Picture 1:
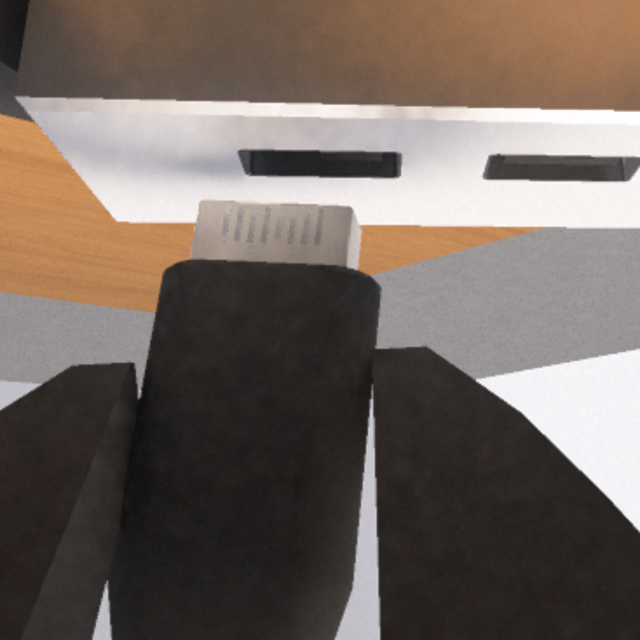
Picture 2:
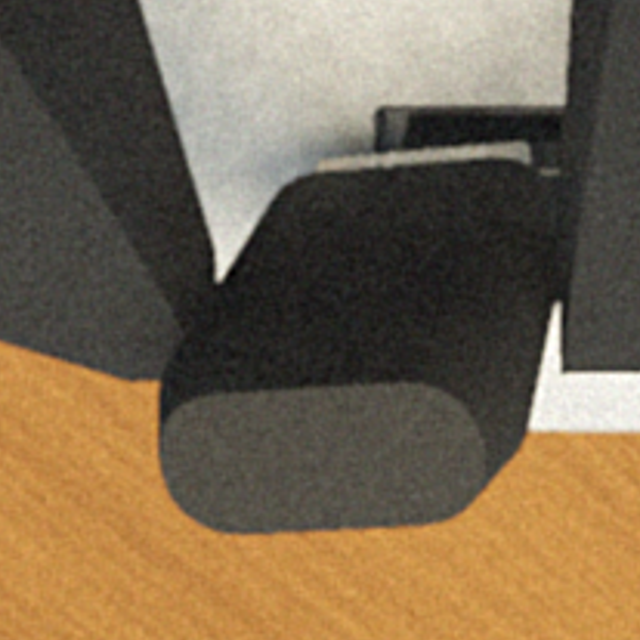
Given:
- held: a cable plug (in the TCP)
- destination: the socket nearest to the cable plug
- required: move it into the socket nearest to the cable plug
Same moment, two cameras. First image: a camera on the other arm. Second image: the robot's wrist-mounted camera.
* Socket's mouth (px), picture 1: [322, 164]
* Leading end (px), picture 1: [283, 214]
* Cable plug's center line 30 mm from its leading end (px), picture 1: [235, 554]
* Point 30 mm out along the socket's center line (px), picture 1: [307, 493]
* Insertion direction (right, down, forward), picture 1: [-0.02, -0.93, 0.36]
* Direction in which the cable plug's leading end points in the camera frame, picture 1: [0.05, -0.90, 0.42]
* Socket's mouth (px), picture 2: [484, 159]
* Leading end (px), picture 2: [429, 199]
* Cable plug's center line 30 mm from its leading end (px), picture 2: [349, 390]
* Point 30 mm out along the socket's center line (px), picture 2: [459, 364]
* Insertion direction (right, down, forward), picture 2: [0.06, -0.51, 0.86]
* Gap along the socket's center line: 4.8 mm
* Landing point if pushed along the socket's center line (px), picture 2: [434, 171]
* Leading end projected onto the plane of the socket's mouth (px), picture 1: [285, 166]

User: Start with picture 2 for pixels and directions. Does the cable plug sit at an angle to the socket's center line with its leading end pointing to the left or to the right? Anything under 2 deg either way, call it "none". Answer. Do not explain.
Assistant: Right

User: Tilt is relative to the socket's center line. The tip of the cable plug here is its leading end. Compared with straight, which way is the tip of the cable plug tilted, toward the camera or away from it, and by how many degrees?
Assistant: Away from the camera, 2.8°

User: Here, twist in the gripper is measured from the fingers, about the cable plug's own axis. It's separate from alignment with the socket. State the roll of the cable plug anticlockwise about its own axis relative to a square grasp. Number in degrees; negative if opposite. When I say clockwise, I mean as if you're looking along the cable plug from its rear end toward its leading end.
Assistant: 6.3

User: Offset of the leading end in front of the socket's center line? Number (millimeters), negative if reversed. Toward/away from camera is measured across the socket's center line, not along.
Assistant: -1.5

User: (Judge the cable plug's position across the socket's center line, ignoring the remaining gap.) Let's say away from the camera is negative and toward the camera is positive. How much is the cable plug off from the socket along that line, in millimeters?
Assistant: -1.5 mm

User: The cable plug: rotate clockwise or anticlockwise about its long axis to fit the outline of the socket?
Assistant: Clockwise

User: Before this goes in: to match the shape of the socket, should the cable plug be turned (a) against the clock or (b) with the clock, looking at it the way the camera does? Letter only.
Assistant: b
